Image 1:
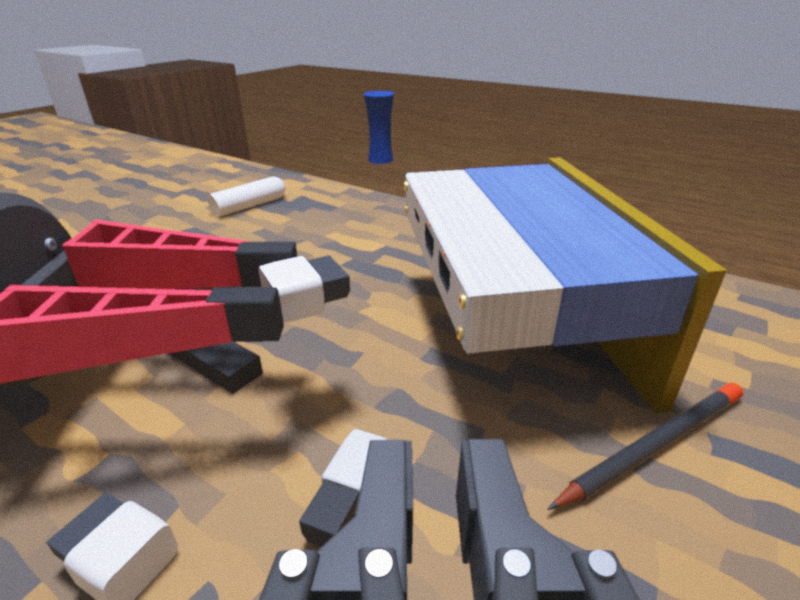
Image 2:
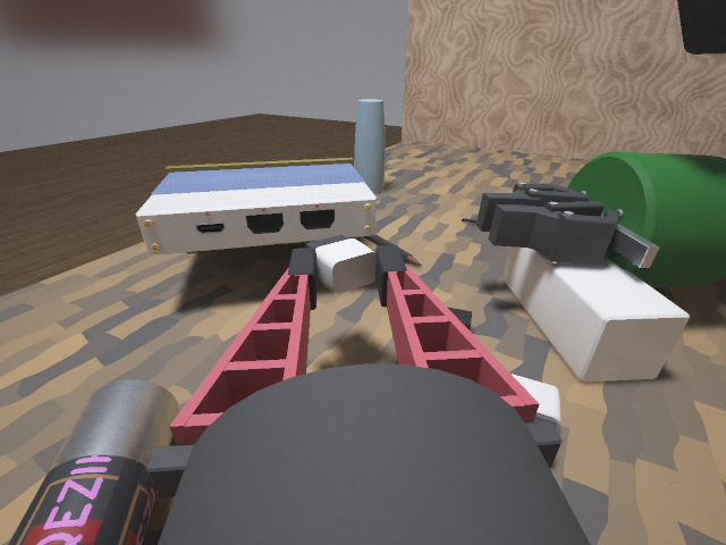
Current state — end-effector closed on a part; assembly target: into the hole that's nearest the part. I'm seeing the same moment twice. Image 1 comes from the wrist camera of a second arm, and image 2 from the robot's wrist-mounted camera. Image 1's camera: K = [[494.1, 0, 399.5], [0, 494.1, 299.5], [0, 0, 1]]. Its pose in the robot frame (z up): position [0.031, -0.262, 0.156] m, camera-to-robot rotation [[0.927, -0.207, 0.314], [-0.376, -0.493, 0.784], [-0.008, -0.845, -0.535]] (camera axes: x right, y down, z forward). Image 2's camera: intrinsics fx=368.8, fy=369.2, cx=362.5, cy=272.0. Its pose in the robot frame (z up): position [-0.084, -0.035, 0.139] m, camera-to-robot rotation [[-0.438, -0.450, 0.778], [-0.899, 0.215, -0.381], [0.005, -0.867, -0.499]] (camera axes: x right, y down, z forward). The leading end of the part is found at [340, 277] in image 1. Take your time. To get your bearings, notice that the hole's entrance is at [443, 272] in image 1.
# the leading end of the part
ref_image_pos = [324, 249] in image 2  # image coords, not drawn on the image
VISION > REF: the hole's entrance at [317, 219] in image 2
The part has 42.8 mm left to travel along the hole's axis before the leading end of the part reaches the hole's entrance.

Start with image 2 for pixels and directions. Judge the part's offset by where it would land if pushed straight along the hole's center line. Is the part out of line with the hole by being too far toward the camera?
Yes

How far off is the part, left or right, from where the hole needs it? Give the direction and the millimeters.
1.1 mm left

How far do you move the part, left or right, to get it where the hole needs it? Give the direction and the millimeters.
1.1 mm right

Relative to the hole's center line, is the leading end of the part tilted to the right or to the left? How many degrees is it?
20.0 degrees left

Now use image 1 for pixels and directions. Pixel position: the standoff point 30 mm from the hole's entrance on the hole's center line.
[372, 278]

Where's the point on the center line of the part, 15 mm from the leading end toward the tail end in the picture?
[305, 286]

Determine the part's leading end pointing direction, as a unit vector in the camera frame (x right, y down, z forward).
[0.87, -0.25, 0.42]

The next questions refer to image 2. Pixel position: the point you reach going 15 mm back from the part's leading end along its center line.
[339, 260]

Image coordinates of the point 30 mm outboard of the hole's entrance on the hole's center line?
[324, 240]

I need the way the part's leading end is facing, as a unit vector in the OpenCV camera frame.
[-0.54, -0.40, 0.74]

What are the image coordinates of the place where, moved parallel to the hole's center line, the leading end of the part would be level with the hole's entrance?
[315, 218]

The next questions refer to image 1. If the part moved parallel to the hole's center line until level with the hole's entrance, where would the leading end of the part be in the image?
[443, 268]
